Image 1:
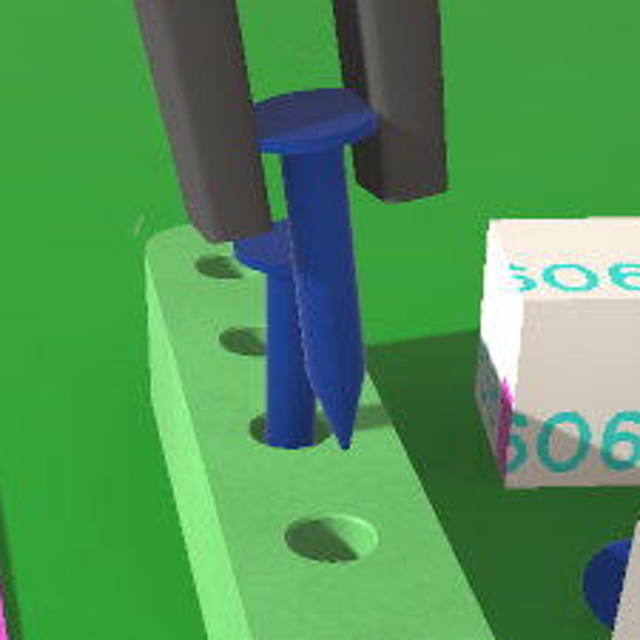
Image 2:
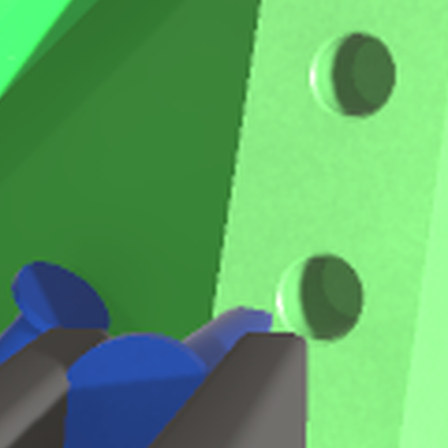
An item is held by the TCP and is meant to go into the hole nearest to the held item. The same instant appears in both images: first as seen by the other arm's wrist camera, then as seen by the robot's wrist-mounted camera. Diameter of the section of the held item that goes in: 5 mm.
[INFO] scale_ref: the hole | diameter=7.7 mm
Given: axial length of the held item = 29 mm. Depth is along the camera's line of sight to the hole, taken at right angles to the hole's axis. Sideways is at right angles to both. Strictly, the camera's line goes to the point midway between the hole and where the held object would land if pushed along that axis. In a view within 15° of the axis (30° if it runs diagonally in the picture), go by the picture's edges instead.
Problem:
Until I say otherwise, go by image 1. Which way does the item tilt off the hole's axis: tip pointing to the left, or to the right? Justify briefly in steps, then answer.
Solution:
Tip at (345,448)
20 mm back along its center line: (320,227)
If it were straight, that would be at (352,223)
The difference has a component of 32.0 px to the left
At about 12.67 px/mm, that's 32.0 / 12.67 = 2.5 mm
Its rear end leans asin(2.5 / 20) = 7° that way, so its tip points to the right
So: Right
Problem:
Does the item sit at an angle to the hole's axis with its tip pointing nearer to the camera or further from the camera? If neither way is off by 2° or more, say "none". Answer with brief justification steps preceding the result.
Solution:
If it were straight, the item would be seen about 61° from end-on
It's seen about 60° from end-on
Its rear end leans 61 - 60 = 1° nearer to the camera, so its tip points further from the camera
So: none
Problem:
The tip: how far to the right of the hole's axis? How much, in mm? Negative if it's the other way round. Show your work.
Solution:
Tip at (345,448), hole at (331,537)
Gap along the axis ≈ 9.0 mm
Pushed straight in, it lands at (342,537)
Its miss has a component of 11.2 px to the right
Scale that way ≈ 11.2 px/mm
Offset = 11.2 / 11.2 = 1.0 mm
So: +1.0
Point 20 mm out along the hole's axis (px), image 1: (337,329)
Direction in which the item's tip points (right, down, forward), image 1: [0.12, 0.79, 0.61]
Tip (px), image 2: (268,316)
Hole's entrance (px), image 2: (320,298)
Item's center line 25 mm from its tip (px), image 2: (156,402)
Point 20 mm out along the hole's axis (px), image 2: (218,350)
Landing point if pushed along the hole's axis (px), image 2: (310,294)
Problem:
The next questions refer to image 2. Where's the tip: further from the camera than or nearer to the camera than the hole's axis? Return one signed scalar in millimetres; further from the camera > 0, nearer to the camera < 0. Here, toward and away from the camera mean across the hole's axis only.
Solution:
+0.7
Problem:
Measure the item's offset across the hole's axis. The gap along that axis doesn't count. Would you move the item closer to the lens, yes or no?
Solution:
Yes
